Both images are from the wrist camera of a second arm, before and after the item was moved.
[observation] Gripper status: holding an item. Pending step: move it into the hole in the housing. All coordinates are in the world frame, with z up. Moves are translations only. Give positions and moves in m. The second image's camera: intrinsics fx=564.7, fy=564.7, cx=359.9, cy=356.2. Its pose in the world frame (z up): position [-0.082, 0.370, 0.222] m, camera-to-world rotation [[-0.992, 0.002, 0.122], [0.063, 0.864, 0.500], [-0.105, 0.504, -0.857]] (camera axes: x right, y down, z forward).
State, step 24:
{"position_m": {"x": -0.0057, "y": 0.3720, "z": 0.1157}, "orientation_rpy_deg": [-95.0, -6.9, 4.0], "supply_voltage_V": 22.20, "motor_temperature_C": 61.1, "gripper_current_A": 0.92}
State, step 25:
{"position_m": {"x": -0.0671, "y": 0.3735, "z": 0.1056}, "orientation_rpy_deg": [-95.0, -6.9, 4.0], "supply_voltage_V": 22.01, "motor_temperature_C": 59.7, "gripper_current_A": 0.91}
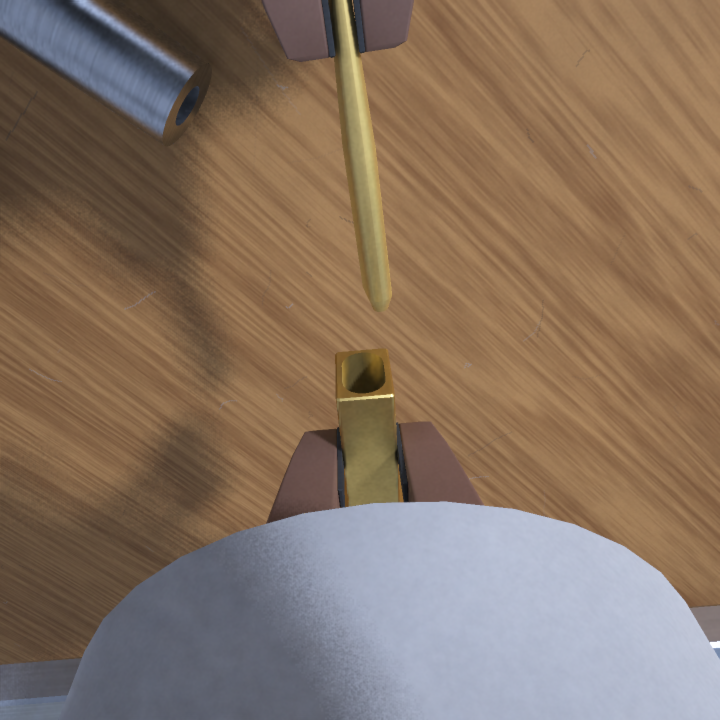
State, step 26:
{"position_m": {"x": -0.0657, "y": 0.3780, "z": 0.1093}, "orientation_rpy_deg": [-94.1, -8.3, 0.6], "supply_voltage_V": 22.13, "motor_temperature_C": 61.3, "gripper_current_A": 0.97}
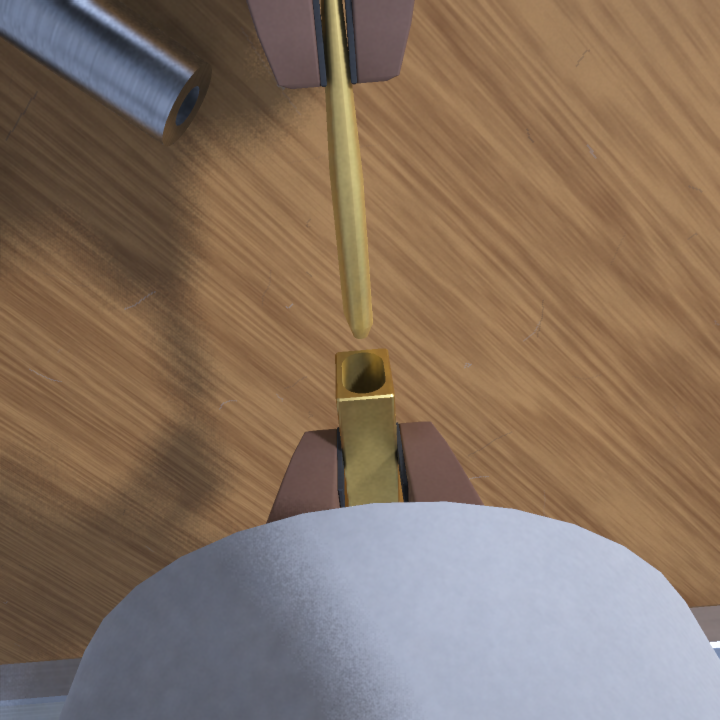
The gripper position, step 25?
{"x": -0.0671, "y": 0.3735, "z": 0.1056}

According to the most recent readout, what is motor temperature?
61.3 C

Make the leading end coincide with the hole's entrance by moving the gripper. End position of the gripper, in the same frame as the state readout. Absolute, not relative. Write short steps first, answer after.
Now at {"x": -0.0657, "y": 0.3780, "z": 0.1093}
Move by {"x": -0.0024, "y": 0.0017, "z": 0.0156}
x: -0.0657 - 0.0024 = -0.0681
y: 0.3780 + 0.0017 = 0.3797
z: 0.1093 + 0.0156 = 0.1249
Answer: {"x": -0.0681, "y": 0.3797, "z": 0.1249}
